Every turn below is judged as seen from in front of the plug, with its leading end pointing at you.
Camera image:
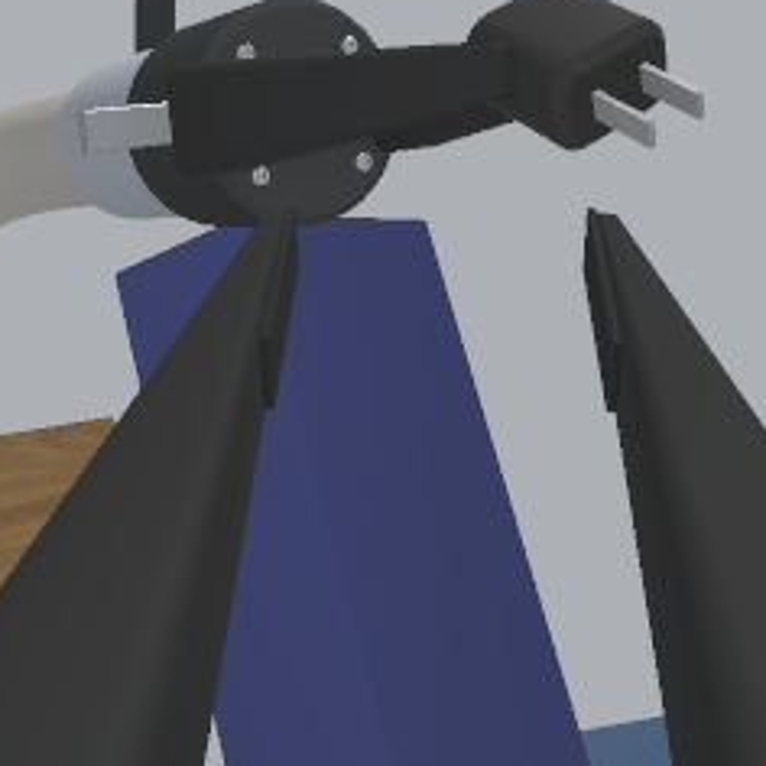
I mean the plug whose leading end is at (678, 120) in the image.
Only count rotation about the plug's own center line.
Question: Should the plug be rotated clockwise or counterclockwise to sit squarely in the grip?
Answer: Clockwise
